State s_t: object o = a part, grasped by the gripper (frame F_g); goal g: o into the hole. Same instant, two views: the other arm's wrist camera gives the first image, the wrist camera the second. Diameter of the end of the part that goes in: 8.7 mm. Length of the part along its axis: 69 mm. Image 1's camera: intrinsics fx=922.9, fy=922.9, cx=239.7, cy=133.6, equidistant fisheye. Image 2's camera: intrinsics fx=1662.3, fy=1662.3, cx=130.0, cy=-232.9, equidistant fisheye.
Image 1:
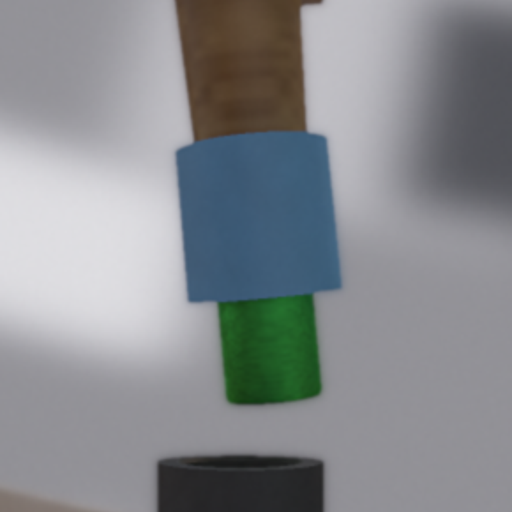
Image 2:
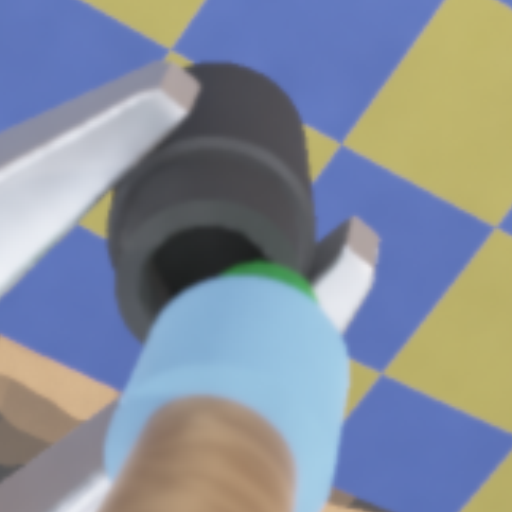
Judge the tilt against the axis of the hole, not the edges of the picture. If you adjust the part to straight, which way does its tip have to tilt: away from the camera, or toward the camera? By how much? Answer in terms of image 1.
Toward the camera, 5 degrees

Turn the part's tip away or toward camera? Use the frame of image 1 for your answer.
toward

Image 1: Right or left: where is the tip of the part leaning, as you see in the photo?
right

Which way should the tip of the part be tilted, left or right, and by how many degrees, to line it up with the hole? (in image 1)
Left, 5 degrees

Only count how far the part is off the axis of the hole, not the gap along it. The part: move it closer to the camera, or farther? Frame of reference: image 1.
Closer

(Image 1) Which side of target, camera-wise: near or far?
Far.

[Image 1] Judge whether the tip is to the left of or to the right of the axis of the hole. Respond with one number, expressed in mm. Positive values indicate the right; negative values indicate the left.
3

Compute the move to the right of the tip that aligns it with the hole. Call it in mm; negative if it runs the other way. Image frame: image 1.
-3
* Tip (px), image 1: [274, 398]
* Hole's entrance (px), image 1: [240, 461]
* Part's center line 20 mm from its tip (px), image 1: [253, 174]
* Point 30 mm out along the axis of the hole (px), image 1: [240, 119]
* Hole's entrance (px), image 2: [208, 287]
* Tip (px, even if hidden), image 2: [262, 315]
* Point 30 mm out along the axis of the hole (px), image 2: [197, 480]
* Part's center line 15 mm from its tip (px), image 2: [234, 408]
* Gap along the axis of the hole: 5 mm
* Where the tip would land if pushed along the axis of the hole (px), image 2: [262, 286]
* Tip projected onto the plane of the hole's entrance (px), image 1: [274, 458]
